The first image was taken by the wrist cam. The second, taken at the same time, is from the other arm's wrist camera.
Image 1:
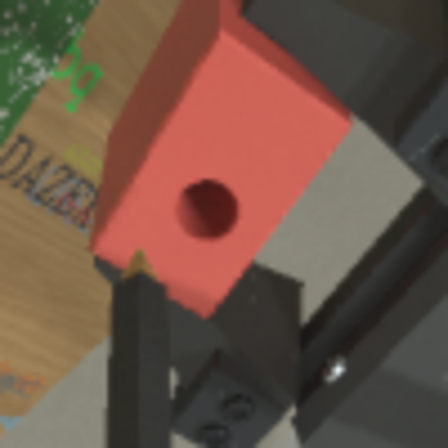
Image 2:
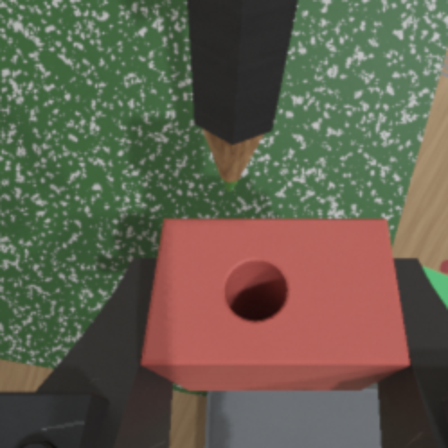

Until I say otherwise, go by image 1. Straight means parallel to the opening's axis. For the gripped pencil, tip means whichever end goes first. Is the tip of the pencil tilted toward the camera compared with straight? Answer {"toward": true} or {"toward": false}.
{"toward": false}
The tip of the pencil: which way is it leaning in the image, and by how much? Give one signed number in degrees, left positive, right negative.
4°
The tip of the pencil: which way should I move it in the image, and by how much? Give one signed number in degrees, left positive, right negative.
-4°
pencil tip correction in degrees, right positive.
4
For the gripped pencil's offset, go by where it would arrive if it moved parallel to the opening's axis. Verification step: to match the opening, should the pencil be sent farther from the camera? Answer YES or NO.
YES
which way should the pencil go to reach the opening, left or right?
right
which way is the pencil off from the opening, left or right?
left
